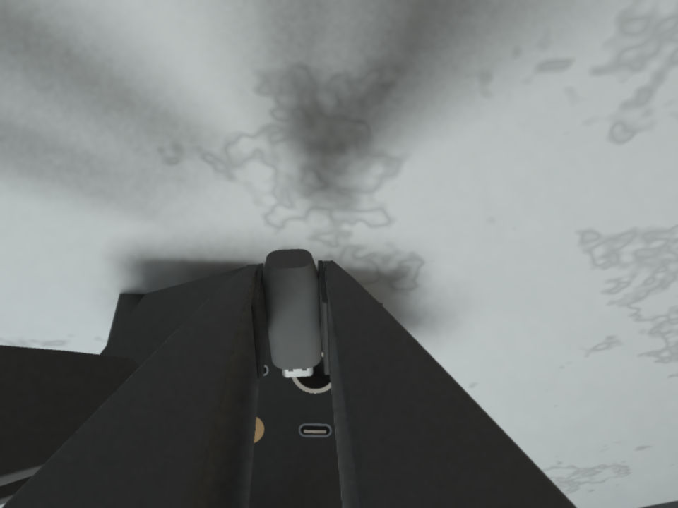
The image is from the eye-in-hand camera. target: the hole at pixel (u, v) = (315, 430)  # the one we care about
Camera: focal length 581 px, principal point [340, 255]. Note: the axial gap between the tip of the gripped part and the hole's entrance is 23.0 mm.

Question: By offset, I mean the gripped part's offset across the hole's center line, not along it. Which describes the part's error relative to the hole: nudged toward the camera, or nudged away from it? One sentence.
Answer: It's nudged away from the camera.
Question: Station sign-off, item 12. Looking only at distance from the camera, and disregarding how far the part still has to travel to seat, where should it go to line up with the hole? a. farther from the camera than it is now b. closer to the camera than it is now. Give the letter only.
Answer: b
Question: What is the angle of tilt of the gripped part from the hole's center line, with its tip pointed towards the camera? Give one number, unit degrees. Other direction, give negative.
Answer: +7
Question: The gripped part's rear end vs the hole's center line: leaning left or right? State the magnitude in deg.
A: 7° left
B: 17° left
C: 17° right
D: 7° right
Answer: A
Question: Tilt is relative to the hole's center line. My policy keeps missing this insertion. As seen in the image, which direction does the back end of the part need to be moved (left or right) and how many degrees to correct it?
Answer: Right, 7 degrees
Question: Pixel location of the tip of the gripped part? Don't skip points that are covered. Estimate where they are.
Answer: [298, 373]
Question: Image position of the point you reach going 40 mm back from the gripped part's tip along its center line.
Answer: [289, 268]
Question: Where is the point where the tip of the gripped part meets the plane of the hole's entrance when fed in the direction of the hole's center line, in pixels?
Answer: [293, 410]
